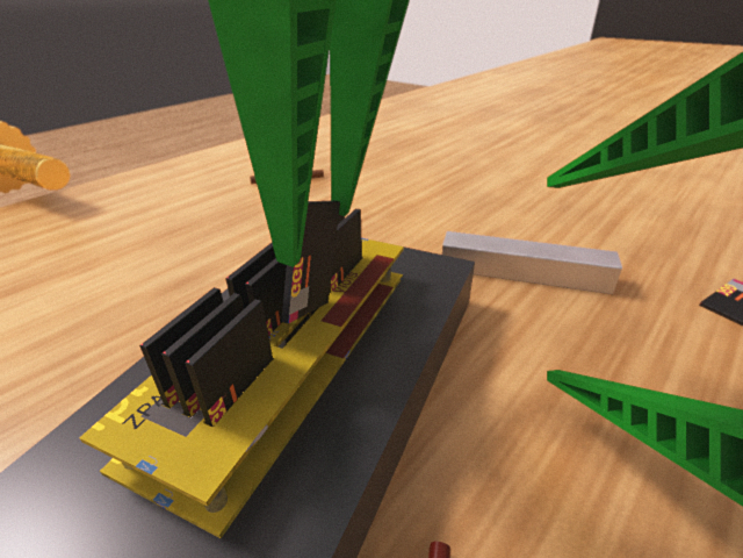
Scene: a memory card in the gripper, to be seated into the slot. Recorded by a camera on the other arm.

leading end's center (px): x=306, y=311
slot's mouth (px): x=301, y=320
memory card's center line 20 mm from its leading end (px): x=314, y=244
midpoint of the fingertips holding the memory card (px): x=316, y=234
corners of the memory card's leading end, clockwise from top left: x=281, y=322, x=322, y=301, x=328, y=303, x=288, y=324
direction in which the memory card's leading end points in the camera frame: [-0.13, 0.96, 0.24]
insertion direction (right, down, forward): [0.01, 0.83, 0.56]
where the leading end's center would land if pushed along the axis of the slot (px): x=308, y=324
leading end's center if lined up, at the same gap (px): x=300, y=308
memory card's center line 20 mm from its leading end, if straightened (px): x=299, y=252
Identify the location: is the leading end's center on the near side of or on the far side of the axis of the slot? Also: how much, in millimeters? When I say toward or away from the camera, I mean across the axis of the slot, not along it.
2 mm to the near side
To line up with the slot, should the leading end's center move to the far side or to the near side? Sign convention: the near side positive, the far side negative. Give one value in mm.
-2
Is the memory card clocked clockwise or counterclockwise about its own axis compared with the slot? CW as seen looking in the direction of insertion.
counterclockwise
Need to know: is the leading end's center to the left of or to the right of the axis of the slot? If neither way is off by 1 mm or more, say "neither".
right
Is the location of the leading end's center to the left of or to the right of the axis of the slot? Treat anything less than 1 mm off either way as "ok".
right
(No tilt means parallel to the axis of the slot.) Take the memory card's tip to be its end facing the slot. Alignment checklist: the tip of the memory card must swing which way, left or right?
right
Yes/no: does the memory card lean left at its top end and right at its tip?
no
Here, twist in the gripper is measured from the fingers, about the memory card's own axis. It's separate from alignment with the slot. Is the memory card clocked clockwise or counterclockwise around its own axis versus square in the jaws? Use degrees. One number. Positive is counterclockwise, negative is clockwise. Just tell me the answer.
0
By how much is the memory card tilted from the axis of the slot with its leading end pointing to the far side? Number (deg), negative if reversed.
-18
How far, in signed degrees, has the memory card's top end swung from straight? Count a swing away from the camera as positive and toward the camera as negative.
+18°
